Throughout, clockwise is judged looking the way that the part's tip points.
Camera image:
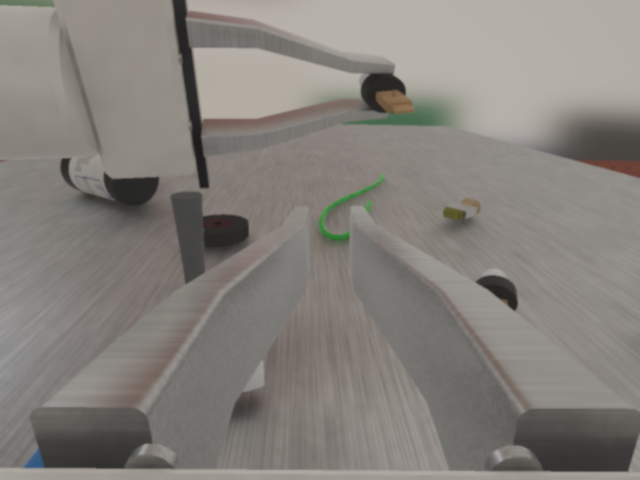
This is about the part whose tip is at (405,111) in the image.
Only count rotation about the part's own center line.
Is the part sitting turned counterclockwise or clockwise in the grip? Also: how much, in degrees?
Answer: Clockwise, 5 degrees

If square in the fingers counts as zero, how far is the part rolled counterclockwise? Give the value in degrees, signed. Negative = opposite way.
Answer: -5
